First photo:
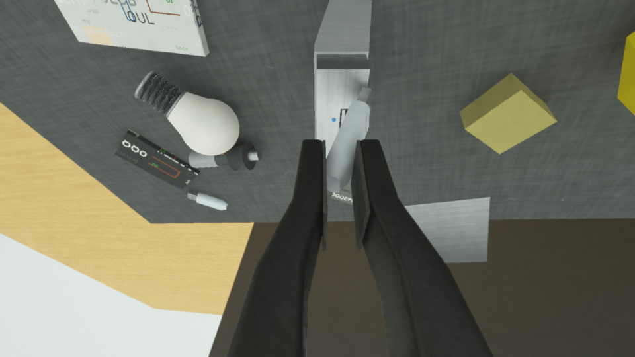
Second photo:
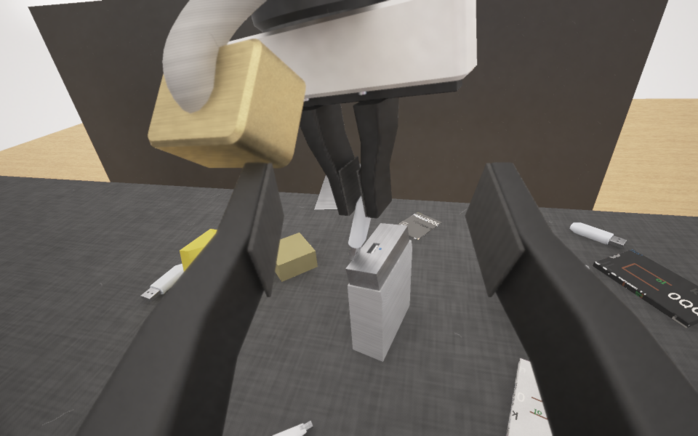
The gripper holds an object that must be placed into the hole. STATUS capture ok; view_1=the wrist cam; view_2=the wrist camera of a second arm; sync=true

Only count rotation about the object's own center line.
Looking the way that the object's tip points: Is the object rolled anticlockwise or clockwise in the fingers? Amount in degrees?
anticlockwise, 5°
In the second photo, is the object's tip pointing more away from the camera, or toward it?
away
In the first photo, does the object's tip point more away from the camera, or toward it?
away
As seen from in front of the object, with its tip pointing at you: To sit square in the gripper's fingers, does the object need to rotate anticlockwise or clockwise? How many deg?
anticlockwise, 5°
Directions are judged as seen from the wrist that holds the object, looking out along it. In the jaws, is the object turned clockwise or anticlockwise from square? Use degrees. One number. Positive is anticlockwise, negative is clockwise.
5
